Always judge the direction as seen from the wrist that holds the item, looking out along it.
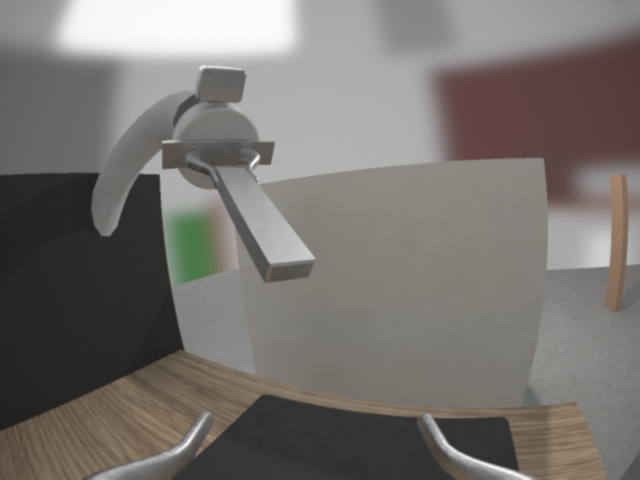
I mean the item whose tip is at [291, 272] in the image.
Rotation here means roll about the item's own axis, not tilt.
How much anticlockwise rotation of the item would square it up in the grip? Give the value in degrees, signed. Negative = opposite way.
-5
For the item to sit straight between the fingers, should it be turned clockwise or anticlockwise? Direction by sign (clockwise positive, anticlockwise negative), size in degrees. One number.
5
